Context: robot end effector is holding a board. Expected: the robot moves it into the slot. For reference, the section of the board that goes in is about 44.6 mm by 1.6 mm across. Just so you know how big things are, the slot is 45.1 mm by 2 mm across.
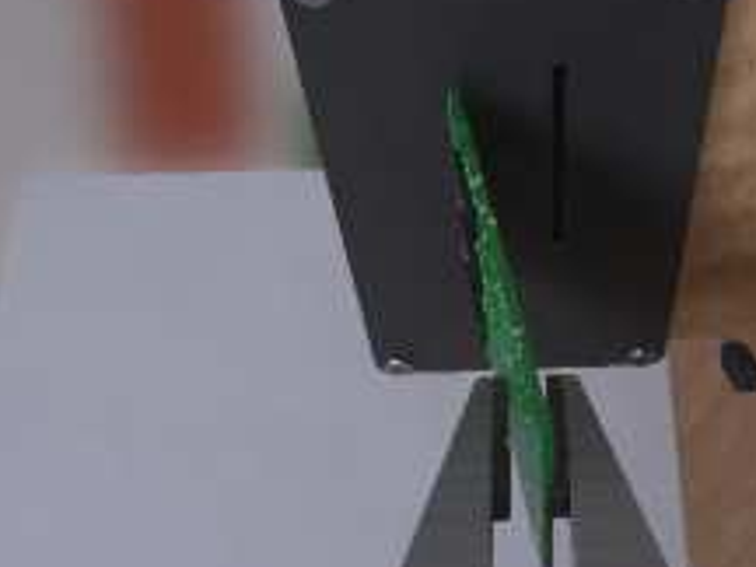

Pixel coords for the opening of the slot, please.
[558, 165]

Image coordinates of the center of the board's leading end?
[460, 178]

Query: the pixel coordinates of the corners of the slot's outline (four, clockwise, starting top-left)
[553, 68], [566, 67], [563, 244], [552, 244]

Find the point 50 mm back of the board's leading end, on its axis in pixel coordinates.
[526, 430]

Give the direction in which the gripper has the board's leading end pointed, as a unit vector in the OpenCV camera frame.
[-0.25, -0.75, 0.62]

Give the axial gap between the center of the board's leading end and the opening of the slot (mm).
1.8 mm

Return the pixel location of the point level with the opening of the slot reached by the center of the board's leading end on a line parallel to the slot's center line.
[460, 170]

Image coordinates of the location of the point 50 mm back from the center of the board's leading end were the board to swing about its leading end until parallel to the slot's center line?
[455, 442]

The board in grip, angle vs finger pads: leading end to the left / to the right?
Left

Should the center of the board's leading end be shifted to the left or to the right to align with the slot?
Right

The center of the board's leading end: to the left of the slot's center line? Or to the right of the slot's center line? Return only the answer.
Left

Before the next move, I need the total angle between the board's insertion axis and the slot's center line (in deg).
12°
